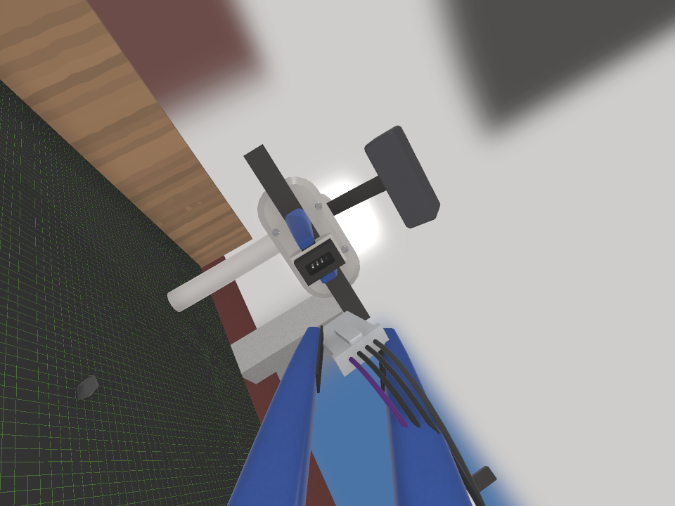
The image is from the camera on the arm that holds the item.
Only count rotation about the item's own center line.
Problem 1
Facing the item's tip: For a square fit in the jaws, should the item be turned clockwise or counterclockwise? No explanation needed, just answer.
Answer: Counterclockwise
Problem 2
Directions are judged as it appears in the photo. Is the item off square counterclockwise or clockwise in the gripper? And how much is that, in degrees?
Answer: Counterclockwise, 29.8°
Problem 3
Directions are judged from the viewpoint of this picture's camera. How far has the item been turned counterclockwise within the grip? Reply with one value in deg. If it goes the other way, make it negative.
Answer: 29.8
